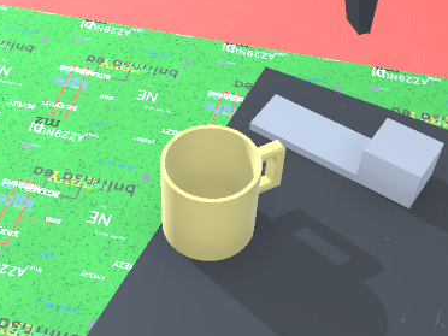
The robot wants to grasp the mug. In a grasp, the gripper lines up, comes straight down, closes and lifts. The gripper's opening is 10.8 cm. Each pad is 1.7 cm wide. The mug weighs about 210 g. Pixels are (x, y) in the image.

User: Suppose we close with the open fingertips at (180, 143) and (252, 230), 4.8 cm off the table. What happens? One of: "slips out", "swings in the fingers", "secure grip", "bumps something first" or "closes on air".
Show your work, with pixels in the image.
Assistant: Way in: clear.
The fingers overlap it by 3.4 cm from their tips.
Width at the pads: 7.9 cm
Once gripped, the pads press on it head-on.
Weight: about 210 g
Center of mass: (215, 196), 0.1 cm horizontally from the middle of where it's gripped
The pads can hold that.
Answer: secure grip
